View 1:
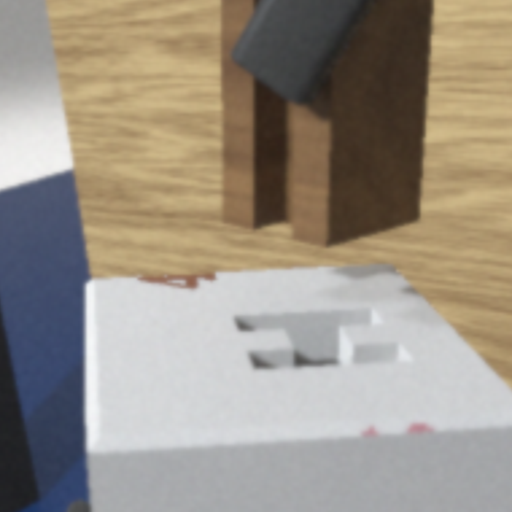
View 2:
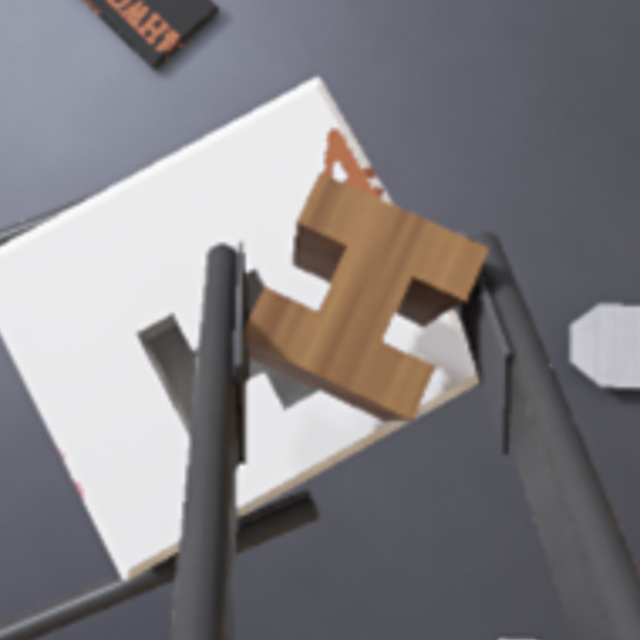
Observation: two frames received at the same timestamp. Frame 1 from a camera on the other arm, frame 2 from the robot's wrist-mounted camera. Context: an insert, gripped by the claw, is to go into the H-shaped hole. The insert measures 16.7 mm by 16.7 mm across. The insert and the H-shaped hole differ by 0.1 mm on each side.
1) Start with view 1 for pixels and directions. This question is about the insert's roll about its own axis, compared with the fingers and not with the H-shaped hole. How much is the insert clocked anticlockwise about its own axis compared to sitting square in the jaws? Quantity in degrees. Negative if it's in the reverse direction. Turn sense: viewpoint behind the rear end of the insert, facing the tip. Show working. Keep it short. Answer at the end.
Across its tip, its midline runs from x=270, y=211 to x=374, y=234
Square in the fingers, that would run from x=254, y=217 to x=389, y=226
So it's rolled about 28° clockwise
Answer: -28
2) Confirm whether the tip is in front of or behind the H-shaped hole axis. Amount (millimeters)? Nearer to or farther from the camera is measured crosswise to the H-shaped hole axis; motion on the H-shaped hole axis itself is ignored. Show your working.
Tip at x=320, y=222, H-shaped hole at x=317, y=336
Gap along the axis ≈ 9.4 mm
Pushed straight in, it lands at x=318, y=296
Its miss has a component of 40.6 px away from the viewer
Scale that way ≈ 2.83 px/mm
Offset = 40.6 / 2.83 = 14.3 mm
Answer: 14.3 mm behind
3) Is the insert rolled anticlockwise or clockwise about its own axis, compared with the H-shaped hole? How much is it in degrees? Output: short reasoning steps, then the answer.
Across its tip, its midline runs from x=270, y=211 to x=374, y=234
Matched to the H-shaped hole, that would run from x=306, y=206 to x=336, y=239
So it's rolled about 36° anticlockwise
Answer: 36° anticlockwise
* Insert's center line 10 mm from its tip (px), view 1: x=322, y=138
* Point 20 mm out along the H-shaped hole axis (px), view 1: x=322, y=157
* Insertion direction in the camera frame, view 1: [0.03, 0.91, 0.40]
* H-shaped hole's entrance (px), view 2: x=228, y=361
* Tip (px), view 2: x=345, y=322
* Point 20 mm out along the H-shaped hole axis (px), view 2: x=220, y=352
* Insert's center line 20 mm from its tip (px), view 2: x=356, y=306
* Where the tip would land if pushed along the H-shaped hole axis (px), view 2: x=341, y=328
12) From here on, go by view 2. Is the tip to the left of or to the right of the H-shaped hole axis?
Right
